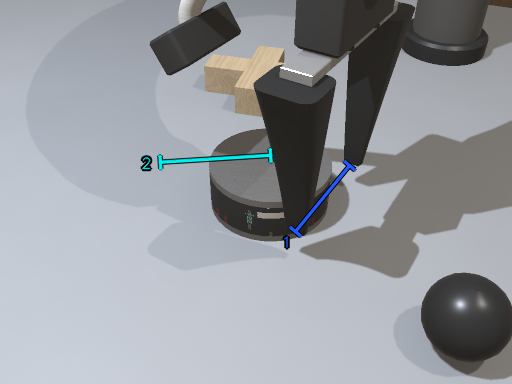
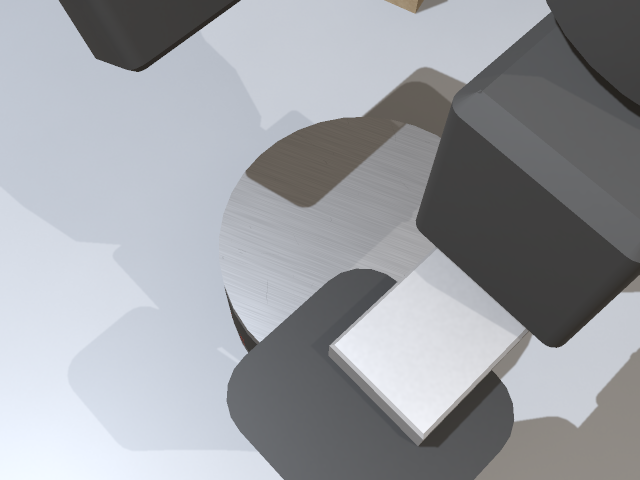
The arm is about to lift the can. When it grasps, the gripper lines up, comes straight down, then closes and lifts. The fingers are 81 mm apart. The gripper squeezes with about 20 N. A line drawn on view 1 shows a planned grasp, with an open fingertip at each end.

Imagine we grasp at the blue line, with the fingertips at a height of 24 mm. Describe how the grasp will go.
It slips out as the fingers close.
